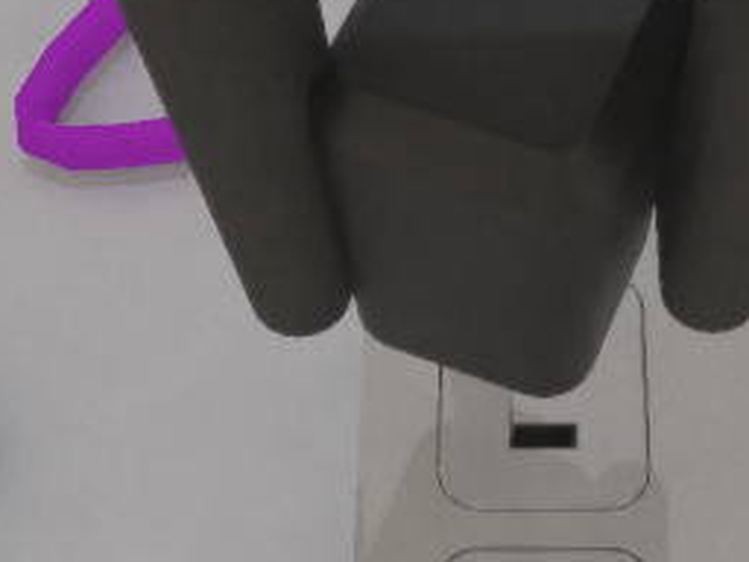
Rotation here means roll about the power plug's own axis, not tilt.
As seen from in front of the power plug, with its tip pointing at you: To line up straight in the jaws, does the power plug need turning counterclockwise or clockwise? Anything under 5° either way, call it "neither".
Clockwise
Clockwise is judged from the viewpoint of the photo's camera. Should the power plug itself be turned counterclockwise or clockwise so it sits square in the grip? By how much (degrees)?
22° counterclockwise
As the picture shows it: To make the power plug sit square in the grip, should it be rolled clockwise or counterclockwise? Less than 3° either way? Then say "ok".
Counterclockwise
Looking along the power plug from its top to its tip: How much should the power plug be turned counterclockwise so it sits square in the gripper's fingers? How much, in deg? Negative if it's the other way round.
22
